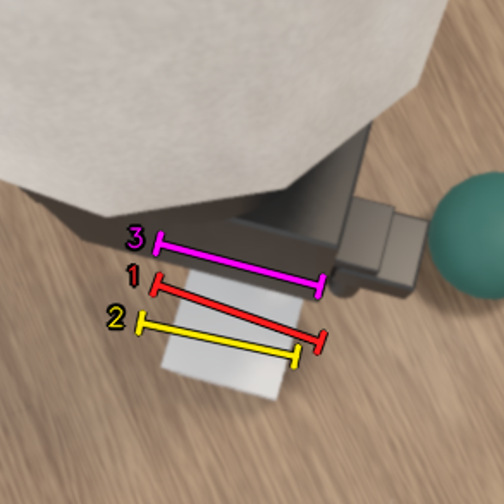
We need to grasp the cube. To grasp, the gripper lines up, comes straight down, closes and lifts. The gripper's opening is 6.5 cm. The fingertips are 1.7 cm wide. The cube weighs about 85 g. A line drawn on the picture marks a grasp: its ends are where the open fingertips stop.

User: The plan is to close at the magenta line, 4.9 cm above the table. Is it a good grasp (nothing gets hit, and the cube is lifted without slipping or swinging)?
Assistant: No
